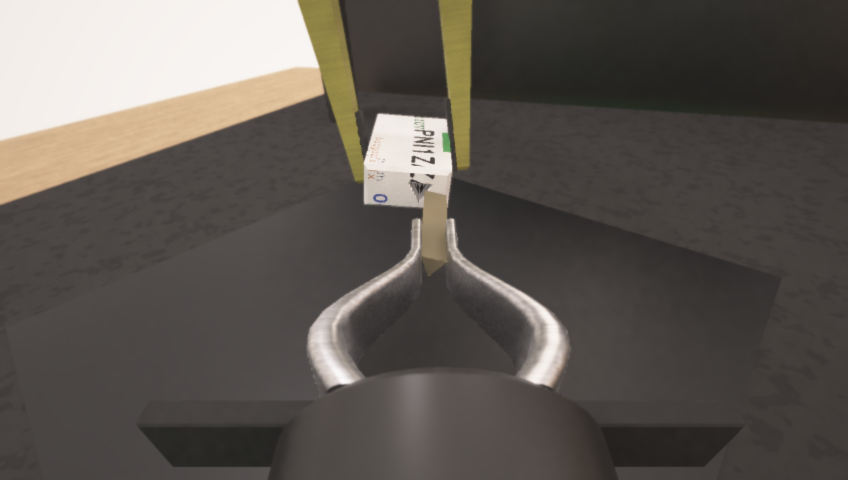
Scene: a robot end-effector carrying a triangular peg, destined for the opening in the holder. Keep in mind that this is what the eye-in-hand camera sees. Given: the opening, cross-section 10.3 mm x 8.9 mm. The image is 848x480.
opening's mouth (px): (419, 189)
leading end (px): (434, 198)
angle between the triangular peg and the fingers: 4°
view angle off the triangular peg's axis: 30°
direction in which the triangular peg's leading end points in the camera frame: [0.03, -0.58, 0.81]
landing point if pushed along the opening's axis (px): (434, 197)

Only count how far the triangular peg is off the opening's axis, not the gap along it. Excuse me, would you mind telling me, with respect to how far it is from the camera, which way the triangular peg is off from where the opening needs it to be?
Too far from the camera

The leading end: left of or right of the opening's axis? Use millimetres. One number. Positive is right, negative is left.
6.1

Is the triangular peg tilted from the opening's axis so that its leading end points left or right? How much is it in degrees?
right, 1°

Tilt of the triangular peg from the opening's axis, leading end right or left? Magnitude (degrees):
right, 1°

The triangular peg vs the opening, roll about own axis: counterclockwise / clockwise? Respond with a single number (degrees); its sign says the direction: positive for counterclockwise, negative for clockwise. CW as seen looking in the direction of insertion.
-9

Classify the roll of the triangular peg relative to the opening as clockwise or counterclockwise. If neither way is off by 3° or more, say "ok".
clockwise
